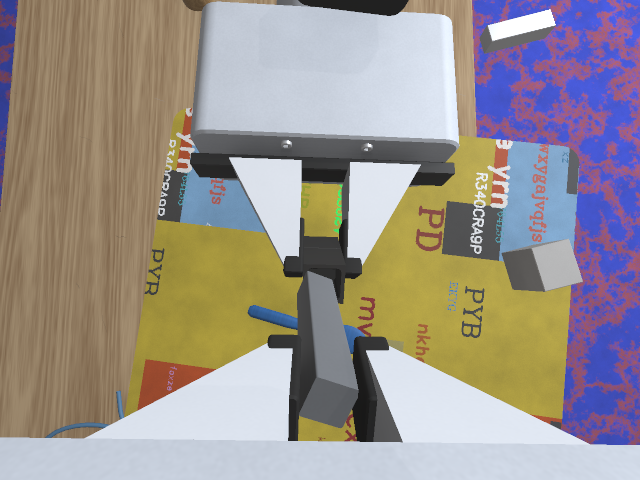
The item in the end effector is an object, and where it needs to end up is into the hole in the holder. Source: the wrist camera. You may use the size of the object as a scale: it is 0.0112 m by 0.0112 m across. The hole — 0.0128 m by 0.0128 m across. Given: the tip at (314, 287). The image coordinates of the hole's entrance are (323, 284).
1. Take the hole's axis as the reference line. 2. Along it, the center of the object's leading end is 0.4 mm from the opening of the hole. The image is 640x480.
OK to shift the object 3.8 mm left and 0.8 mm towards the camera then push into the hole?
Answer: No. That move goes the wrong way. Twist the object 20 degrees counterclockwise, as seen from its tail end. Move the object 3.8 mm right and 0.8 mm towards the camera. Then guide it straight in.
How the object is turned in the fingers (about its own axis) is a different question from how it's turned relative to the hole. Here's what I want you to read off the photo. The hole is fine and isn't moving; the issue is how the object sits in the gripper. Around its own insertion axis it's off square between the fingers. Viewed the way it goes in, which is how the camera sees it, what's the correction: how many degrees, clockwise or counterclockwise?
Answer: 20 degrees counterclockwise
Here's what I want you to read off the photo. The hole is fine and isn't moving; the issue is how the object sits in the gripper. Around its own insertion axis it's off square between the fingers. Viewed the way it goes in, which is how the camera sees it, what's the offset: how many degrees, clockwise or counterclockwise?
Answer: 20 degrees clockwise
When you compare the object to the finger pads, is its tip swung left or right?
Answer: Left
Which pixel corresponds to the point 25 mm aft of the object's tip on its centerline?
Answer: (318, 316)
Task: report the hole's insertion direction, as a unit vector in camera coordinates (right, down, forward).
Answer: [-0.04, -0.28, 0.96]
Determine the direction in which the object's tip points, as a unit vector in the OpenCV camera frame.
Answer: [-0.06, -0.28, 0.96]
